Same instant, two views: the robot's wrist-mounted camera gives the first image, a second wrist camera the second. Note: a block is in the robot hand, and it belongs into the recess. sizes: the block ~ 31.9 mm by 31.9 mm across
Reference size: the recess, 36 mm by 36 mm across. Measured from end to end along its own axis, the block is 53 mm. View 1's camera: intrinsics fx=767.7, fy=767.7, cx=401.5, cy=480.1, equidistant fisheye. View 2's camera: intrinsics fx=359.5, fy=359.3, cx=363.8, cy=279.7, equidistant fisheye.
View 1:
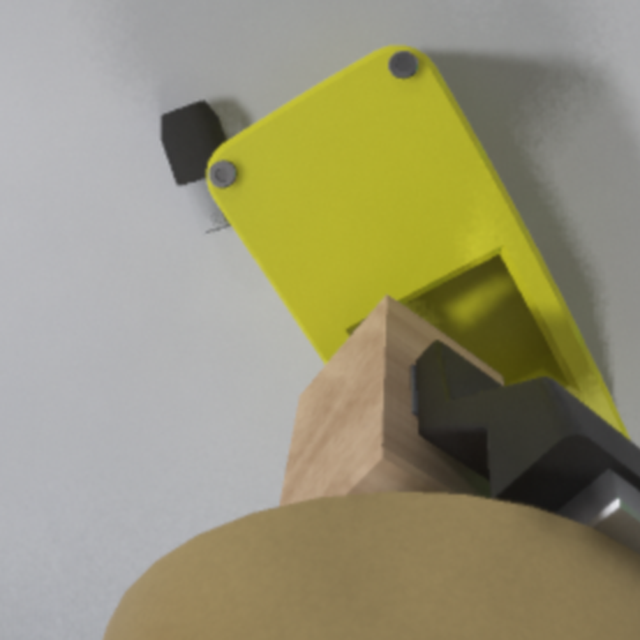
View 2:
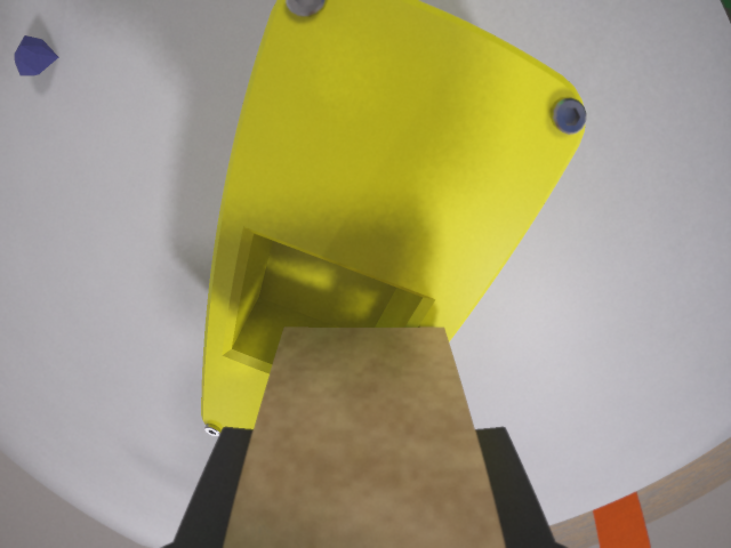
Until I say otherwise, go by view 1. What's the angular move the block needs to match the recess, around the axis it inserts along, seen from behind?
21 degrees clockwise

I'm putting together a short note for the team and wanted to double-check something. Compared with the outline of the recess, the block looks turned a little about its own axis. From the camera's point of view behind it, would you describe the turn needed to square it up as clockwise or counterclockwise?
Clockwise

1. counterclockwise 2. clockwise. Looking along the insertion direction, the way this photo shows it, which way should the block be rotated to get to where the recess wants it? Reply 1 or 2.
2

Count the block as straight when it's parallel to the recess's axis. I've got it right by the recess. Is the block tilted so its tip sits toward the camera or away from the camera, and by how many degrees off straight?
Tip toward the camera, 9°

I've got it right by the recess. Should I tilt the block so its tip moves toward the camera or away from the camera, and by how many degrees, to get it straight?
Tip away from the camera, 9°

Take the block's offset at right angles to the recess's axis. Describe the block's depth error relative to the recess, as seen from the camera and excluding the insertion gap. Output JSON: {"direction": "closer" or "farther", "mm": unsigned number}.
{"direction": "farther", "mm": 2.8}

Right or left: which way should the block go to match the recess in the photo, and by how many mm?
Right, 14.9 mm

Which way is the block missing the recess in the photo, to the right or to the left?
It's missing it to the left.

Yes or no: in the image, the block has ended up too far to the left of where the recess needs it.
Yes
